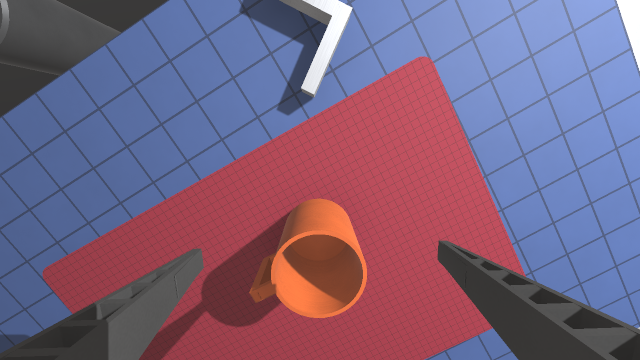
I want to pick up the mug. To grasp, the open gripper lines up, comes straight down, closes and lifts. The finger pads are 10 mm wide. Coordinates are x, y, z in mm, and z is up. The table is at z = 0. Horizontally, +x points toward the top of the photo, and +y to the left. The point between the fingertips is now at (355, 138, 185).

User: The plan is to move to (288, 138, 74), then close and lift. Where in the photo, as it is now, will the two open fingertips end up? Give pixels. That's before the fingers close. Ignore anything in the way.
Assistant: (260, 266) and (377, 262)

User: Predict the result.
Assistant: It's held firmly, and lifts cleanly.
